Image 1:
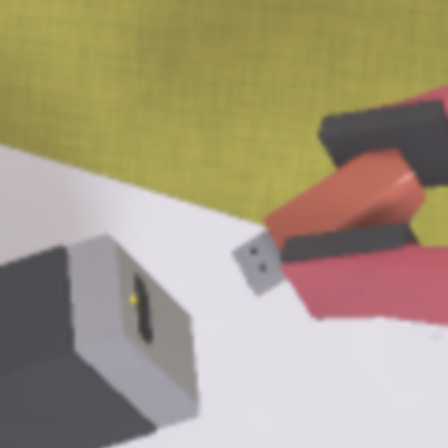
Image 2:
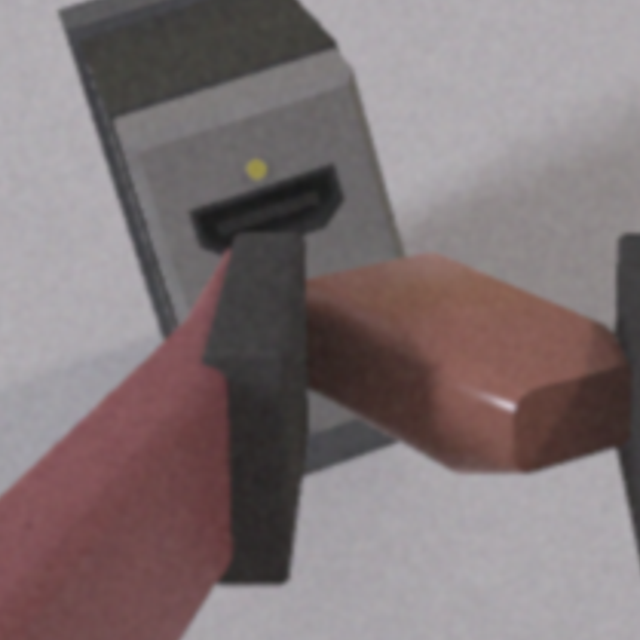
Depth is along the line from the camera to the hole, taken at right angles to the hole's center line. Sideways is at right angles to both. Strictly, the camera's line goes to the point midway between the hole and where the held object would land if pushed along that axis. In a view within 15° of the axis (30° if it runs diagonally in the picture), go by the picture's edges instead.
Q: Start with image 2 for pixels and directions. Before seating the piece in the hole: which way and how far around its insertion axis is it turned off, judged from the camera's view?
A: clockwise 15°
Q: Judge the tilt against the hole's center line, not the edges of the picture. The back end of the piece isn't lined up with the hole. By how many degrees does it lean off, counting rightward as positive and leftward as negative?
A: +19°
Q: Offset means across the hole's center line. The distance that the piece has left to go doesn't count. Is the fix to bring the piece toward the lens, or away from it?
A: Toward the lens, 1 mm.
